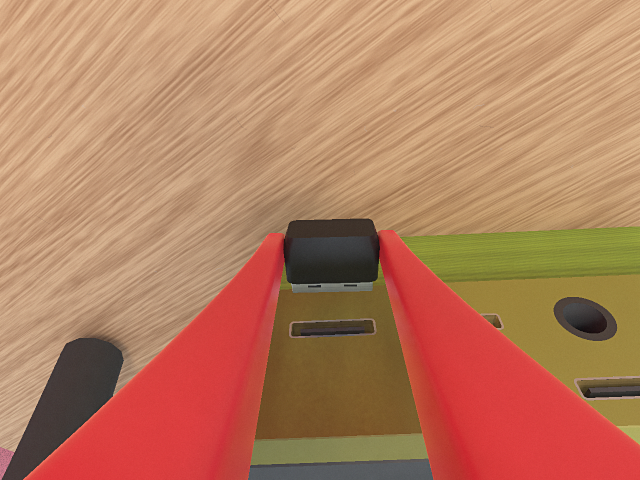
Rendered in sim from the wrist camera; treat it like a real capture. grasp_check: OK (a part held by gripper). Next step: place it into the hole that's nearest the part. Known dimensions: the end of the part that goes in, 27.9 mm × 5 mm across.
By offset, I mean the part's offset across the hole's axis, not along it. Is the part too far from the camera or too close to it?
Too far from the camera, by 10 mm.

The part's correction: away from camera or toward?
Toward the camera.
